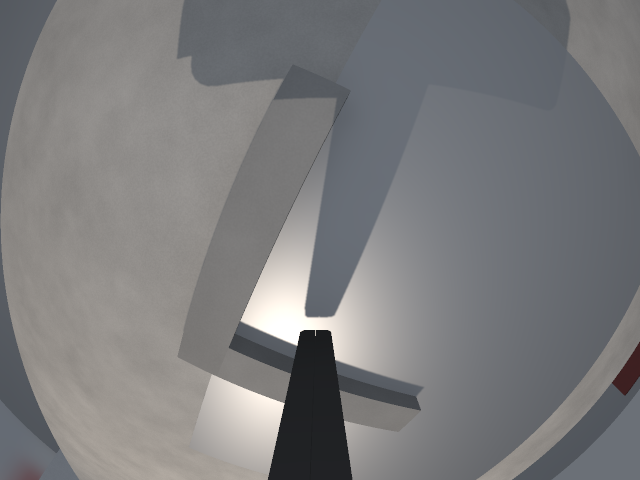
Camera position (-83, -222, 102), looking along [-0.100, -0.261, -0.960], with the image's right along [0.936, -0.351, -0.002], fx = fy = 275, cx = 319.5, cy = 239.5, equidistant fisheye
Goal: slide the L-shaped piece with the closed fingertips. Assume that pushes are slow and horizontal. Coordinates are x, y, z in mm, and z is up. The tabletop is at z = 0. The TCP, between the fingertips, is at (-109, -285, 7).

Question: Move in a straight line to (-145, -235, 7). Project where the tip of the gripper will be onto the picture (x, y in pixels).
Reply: (186, 255)

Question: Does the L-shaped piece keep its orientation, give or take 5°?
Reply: Yes.

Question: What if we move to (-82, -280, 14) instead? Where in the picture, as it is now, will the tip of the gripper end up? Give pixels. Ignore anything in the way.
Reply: (377, 312)

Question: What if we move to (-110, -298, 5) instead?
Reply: (324, 353)
